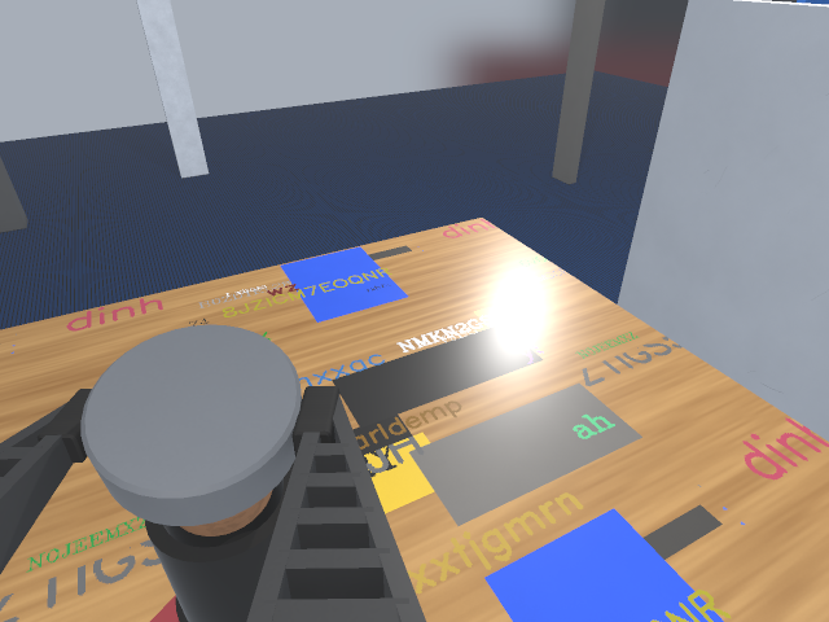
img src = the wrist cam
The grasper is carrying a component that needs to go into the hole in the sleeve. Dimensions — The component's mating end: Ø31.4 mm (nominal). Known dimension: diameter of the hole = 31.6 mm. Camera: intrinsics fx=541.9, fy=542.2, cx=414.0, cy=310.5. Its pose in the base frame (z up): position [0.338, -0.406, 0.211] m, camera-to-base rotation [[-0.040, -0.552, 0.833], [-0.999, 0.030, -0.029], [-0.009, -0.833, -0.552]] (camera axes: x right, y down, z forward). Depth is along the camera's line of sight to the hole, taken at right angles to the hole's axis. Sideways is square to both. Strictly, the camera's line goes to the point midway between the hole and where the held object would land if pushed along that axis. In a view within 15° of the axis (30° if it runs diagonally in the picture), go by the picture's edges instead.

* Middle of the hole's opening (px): (223, 493)
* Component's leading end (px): (221, 484)
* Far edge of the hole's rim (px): (211, 454)
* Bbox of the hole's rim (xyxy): [161, 448, 283, 546]
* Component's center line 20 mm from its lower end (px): (209, 445)
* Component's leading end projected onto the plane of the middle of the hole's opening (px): (223, 493)
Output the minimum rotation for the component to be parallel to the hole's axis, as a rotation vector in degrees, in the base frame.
[-7, 12, 0]
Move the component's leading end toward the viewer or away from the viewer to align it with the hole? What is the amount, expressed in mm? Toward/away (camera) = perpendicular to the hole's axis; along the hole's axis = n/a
0.1 mm toward
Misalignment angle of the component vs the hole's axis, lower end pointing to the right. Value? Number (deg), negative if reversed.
-1
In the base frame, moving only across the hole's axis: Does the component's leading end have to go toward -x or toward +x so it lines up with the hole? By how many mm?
0.1 mm -x
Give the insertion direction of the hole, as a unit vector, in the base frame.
[0.00, 0.00, -1.00]
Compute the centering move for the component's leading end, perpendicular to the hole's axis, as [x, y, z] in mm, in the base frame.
[-0.1, -0.1, 0.0]
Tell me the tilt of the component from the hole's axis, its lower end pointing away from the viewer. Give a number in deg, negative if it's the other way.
14
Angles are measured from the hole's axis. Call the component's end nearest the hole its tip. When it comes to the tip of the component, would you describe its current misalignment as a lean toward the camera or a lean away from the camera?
Away
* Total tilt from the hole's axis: 14°
